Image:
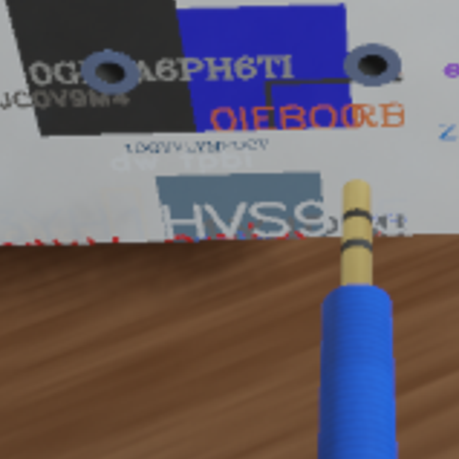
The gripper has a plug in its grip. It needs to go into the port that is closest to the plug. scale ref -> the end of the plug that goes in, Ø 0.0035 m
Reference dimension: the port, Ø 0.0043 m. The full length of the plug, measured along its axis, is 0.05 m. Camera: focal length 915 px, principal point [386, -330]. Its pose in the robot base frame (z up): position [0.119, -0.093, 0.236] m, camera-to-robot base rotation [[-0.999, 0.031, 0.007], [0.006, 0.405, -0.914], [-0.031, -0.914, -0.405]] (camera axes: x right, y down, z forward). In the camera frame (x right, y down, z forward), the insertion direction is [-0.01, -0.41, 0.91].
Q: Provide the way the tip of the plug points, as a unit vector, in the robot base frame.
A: [0.03, -1.00, 0.00]
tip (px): [356, 185]
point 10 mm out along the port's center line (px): [372, 126]
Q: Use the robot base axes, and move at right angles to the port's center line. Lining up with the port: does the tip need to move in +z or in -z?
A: -z
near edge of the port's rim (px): [373, 54]
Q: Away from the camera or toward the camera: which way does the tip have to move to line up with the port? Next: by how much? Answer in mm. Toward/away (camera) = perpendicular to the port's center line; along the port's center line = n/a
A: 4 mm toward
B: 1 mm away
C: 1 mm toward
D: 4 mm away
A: B
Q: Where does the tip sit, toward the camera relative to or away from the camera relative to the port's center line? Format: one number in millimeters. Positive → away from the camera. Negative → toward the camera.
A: -1
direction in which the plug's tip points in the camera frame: [-0.03, -0.41, 0.91]
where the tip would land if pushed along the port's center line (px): [359, 58]
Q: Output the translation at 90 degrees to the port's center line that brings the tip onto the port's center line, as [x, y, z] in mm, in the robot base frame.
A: [-1.8, 0.0, -1.4]
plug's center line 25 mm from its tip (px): [357, 424]
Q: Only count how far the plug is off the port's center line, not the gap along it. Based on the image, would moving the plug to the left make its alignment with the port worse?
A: Yes
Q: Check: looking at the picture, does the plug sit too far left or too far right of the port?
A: Too far left
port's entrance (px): [372, 65]
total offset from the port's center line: 2 mm
